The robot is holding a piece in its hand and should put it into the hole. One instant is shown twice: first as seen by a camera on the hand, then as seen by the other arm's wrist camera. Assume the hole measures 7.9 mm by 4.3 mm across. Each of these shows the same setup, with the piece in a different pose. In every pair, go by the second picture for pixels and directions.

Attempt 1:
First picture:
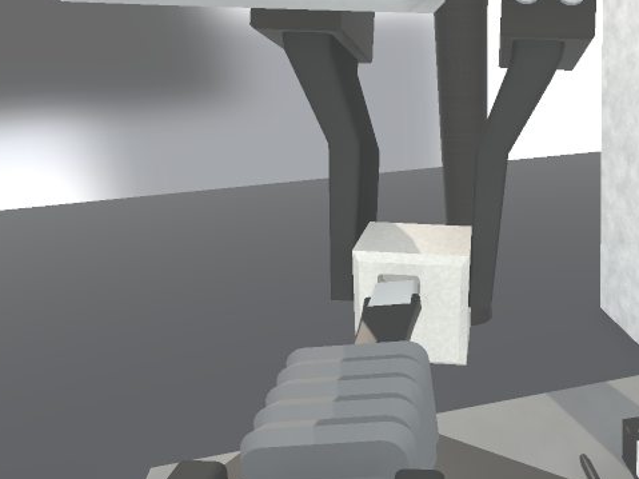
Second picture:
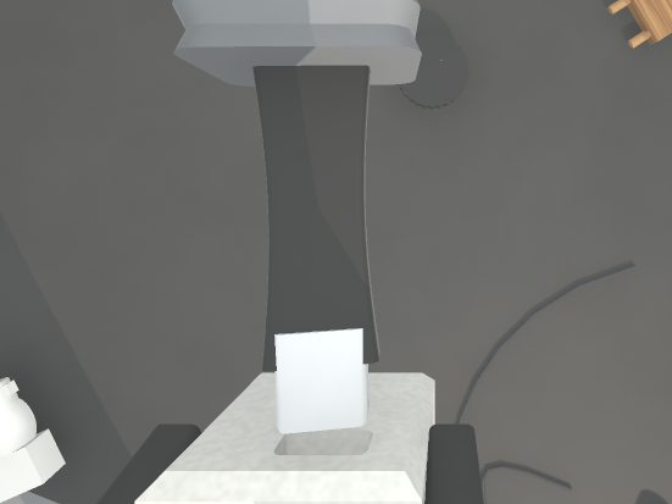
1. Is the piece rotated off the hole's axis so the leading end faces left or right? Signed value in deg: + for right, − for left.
+2
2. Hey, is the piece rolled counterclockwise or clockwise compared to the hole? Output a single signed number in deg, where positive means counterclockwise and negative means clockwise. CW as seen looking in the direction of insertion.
+7
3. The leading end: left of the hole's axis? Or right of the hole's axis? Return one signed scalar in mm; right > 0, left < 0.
0.0
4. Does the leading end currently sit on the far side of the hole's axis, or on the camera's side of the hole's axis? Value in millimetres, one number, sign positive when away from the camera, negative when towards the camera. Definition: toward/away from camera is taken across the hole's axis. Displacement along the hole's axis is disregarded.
+0.1
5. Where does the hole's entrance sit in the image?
(325, 442)
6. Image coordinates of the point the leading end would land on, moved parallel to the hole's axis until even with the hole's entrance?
(324, 441)

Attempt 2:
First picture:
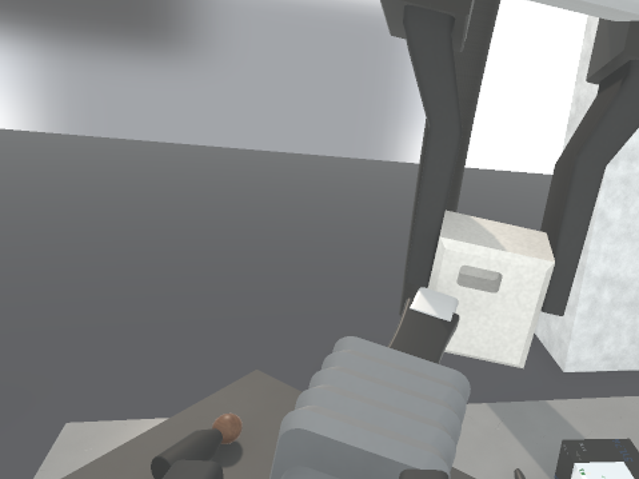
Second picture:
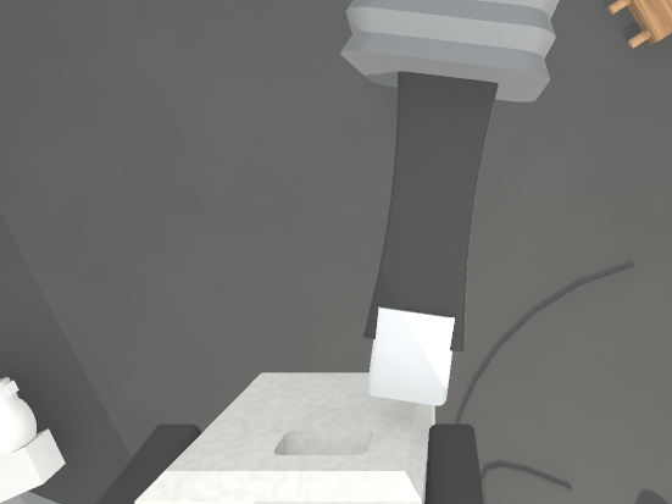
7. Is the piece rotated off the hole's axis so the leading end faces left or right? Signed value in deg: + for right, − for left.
-7
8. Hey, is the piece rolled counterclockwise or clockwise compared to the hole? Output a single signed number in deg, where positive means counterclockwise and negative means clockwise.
-3
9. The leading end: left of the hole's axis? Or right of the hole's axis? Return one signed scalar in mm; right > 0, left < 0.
+7.4
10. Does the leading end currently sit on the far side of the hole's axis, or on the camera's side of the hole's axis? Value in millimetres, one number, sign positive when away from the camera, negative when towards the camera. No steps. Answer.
+3.9
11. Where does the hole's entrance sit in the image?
(325, 442)
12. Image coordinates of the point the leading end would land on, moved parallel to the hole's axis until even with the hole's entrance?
(407, 415)

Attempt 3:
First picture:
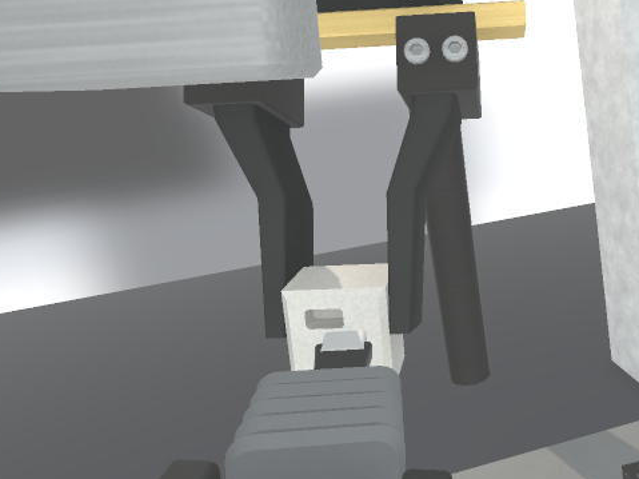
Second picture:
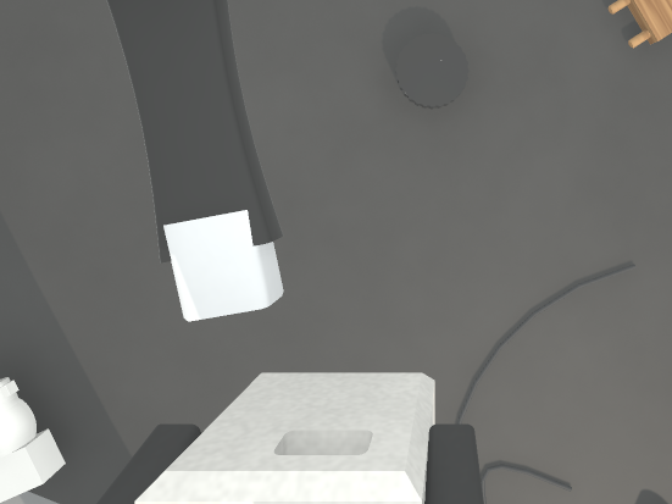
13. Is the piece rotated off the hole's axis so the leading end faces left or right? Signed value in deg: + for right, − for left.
+12
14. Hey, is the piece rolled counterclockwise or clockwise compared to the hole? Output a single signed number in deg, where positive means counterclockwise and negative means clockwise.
-4
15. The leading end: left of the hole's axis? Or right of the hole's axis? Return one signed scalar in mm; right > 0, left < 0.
-7.3
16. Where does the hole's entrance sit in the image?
(325, 442)
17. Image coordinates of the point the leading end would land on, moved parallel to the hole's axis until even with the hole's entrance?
(234, 447)
